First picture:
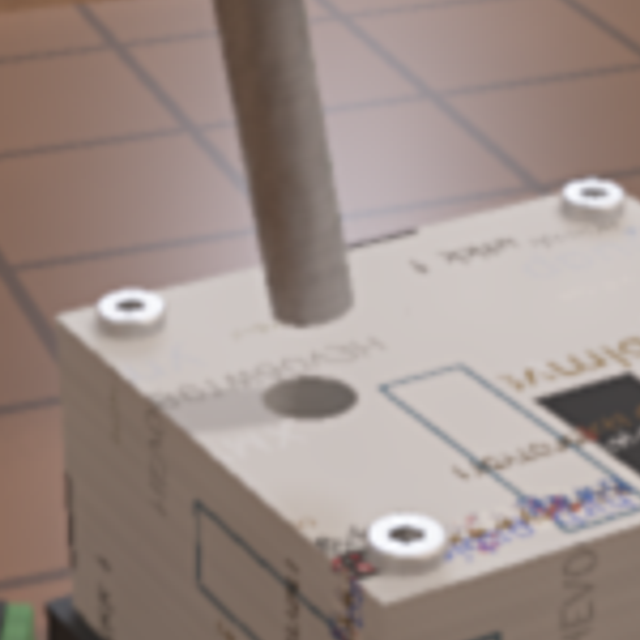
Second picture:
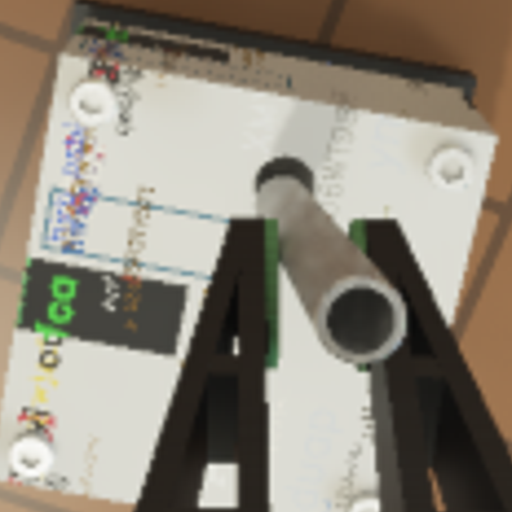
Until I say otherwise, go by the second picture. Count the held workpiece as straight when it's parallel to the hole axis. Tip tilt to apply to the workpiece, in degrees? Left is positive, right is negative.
-4°
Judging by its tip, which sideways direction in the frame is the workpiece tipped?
Left
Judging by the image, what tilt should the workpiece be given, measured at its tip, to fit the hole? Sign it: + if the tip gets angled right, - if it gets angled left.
4°
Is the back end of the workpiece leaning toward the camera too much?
Yes
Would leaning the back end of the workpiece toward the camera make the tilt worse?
Yes
